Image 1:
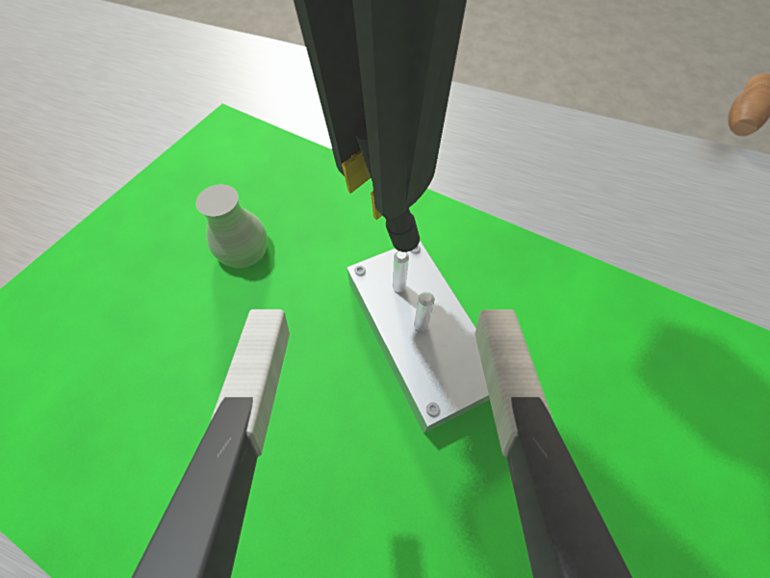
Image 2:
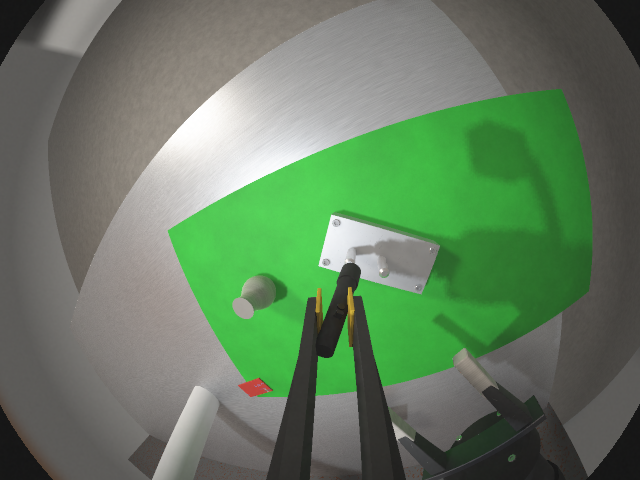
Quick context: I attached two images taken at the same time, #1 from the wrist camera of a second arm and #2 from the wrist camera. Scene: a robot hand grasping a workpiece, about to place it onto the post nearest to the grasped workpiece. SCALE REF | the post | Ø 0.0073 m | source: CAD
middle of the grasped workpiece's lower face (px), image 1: (406, 240)
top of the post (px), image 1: (401, 254)
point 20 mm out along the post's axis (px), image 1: (403, 228)
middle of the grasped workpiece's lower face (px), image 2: (351, 271)
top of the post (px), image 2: (349, 264)
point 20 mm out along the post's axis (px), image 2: (347, 275)
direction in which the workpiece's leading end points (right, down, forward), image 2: [0.29, -0.40, 0.87]
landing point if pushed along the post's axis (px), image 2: (352, 264)
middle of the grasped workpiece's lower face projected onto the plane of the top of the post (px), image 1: (404, 257)

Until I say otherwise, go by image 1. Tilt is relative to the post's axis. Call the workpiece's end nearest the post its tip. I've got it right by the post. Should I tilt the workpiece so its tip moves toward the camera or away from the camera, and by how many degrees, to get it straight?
Tip toward the camera, 4.1°

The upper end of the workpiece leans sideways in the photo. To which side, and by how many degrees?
Left, 13.1°

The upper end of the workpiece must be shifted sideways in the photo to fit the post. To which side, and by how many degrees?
Right, 13.1°

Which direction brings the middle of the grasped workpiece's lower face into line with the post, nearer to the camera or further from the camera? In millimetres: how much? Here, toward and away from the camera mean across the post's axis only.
further, 1.3 mm

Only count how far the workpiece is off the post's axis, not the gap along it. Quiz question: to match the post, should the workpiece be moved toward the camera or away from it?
Away from it

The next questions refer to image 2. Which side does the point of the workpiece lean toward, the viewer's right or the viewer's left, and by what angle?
The viewer's right, 4.5°

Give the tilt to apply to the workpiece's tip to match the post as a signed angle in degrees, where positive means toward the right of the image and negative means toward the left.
-4.5°
